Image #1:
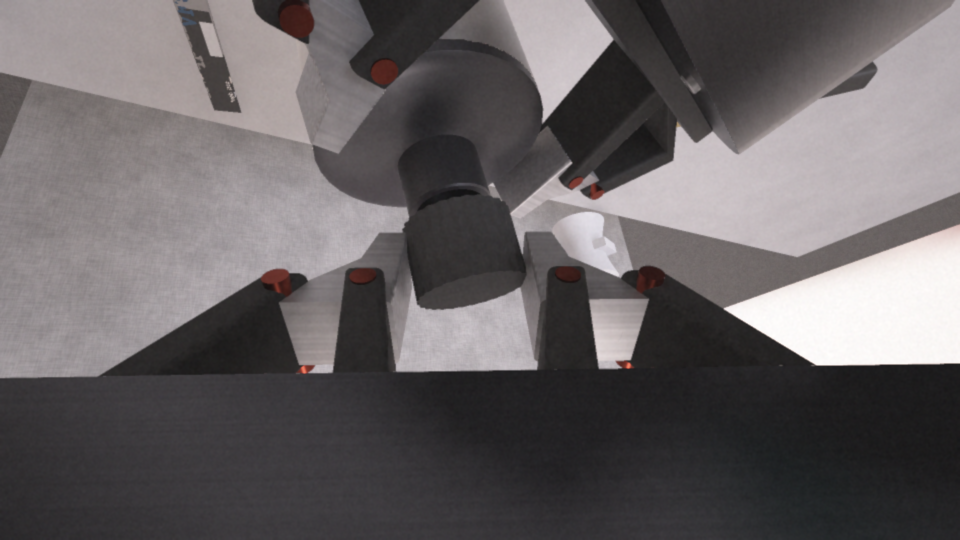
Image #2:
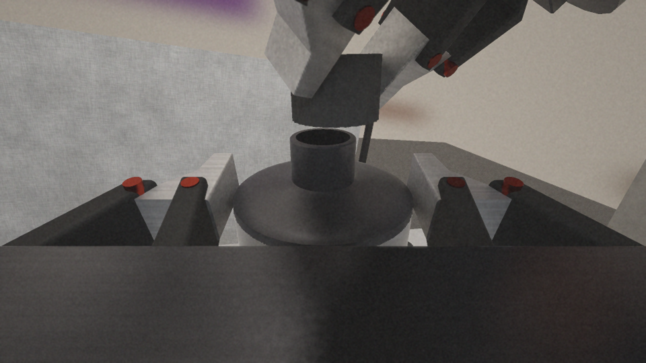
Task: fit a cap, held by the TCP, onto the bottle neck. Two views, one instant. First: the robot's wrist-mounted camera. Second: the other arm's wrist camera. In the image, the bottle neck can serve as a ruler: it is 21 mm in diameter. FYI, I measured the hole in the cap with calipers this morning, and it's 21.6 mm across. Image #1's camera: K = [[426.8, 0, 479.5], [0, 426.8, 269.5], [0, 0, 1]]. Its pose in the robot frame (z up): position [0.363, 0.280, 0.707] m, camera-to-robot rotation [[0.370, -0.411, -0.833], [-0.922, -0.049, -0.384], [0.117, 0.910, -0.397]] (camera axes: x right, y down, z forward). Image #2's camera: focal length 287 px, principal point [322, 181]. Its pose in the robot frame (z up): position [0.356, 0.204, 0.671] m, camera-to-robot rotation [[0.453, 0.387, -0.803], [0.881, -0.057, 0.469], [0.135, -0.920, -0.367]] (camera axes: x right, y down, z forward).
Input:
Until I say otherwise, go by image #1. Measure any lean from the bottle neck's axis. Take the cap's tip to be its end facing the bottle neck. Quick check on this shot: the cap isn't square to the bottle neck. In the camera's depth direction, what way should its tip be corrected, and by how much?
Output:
Away from the camera, 2°
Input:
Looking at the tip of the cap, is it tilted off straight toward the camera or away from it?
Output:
Toward
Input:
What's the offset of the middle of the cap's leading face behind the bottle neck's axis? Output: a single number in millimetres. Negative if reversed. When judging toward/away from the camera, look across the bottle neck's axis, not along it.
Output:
-5
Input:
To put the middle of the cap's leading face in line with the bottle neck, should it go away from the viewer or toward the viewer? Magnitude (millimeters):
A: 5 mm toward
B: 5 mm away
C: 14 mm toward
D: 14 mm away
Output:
B
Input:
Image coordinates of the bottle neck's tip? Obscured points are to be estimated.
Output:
[450, 208]
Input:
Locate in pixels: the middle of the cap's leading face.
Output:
[456, 222]
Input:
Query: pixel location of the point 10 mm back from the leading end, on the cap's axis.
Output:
[466, 262]
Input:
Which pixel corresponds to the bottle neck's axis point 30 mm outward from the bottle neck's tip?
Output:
[481, 323]
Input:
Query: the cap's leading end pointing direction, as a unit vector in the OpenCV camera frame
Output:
[-0.24, -0.93, 0.30]
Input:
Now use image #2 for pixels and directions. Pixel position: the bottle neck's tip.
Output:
[322, 136]
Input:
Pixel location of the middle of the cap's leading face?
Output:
[335, 118]
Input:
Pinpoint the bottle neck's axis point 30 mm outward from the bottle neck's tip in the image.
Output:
[322, 28]
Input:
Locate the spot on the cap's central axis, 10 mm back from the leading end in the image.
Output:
[335, 82]
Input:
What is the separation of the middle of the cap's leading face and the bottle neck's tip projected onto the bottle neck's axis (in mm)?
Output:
7 mm
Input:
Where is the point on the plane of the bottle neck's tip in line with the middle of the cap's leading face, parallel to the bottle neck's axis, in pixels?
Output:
[334, 139]
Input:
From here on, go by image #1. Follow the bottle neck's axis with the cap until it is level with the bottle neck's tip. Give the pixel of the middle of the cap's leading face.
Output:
[449, 198]
